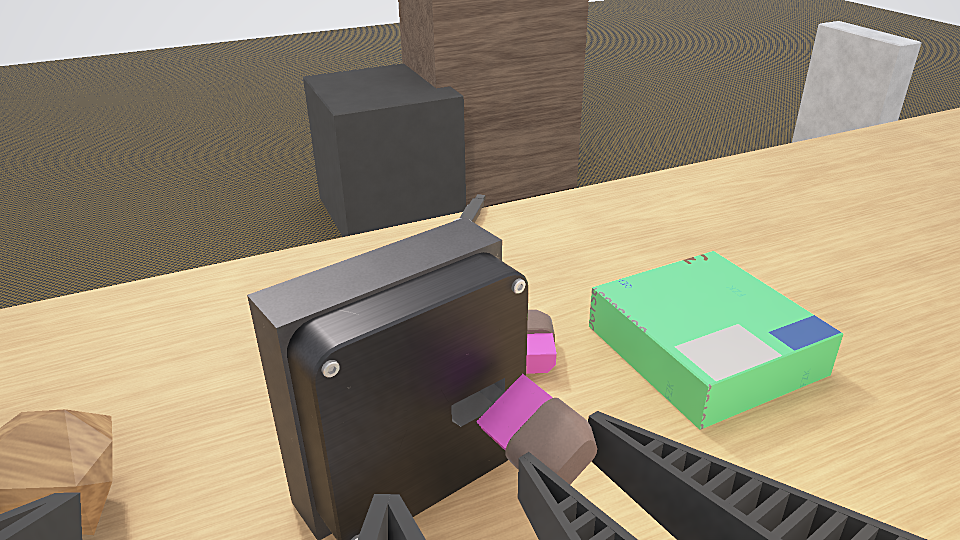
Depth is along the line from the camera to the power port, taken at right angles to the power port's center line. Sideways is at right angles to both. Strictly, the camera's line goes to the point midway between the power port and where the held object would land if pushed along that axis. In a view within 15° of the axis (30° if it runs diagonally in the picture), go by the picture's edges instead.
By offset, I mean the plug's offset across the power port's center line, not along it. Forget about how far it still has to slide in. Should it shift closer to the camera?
Yes

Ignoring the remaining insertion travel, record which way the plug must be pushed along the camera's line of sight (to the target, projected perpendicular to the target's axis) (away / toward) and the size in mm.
Toward, 1 mm

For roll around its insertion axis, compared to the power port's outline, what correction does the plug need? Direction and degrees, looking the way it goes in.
Clockwise 27.5°

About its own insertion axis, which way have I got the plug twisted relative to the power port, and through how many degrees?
Counterclockwise, through 27.5 degrees.

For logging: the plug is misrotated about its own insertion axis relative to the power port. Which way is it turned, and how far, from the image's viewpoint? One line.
counterclockwise 27.5 degrees

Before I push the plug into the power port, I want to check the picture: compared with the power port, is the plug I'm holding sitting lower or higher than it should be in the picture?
higher

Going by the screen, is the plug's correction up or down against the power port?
The correction is down on the screen.

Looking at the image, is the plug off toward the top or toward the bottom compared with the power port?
It's off toward the top of the image.
